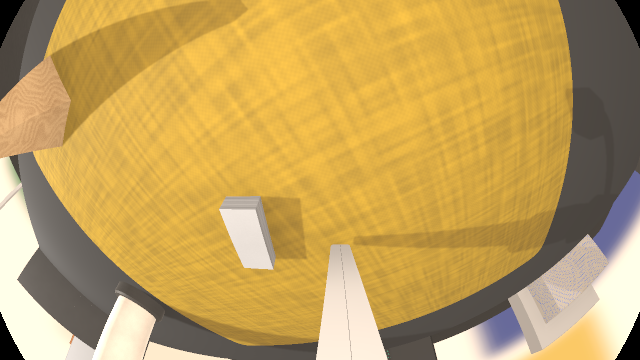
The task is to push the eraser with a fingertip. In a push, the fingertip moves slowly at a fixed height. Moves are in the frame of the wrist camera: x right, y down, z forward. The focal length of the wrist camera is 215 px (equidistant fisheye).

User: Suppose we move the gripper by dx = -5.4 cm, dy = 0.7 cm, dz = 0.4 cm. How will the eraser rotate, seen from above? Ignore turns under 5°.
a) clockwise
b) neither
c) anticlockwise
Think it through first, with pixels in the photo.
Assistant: The push goes from (339, 247) to (252, 253).
In the photo, it goes mostly left.
The center of mass is at (250, 236).
The push's line passes below the center of mass.
Pushing left, below the center of mass, turns it clockwise.
Answer: a

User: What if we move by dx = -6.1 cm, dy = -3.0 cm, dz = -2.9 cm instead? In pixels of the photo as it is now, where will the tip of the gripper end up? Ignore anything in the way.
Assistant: (213, 200)

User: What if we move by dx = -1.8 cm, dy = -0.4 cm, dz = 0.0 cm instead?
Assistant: (309, 241)
